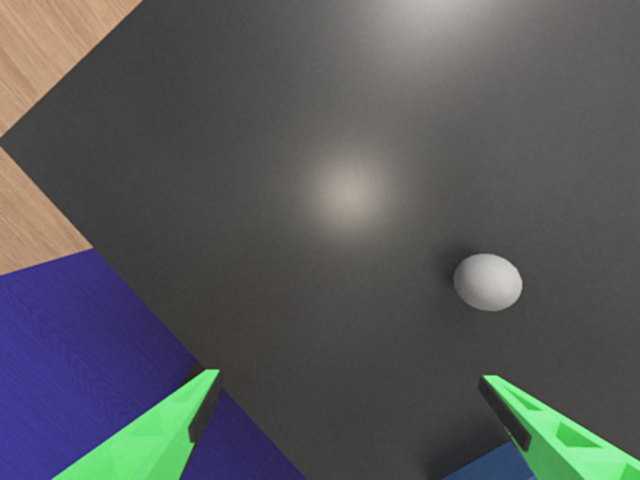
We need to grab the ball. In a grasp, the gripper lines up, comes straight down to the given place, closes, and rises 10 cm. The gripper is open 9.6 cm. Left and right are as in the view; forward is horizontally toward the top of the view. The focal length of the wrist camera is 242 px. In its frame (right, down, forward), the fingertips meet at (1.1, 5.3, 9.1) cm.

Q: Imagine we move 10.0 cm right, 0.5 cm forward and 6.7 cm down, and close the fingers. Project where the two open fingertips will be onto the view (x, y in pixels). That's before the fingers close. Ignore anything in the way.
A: (421, 288) and (575, 290)

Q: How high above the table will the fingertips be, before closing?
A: 1.8 cm

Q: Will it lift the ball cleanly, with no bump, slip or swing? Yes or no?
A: Yes

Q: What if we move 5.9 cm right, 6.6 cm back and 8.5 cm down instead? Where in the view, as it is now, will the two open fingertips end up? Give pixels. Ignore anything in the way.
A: (350, 362) and (474, 364)

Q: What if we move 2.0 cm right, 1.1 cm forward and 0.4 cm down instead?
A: (275, 345) and (529, 350)

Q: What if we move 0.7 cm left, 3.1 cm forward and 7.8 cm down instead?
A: (257, 244) and (402, 245)

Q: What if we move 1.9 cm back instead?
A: (228, 415) and (470, 421)

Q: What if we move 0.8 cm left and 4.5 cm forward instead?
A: (187, 264) and (475, 268)

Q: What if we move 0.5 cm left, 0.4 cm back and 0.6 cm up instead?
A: (202, 398) and (471, 405)

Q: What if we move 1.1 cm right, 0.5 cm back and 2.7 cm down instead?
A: (269, 342) and (466, 346)
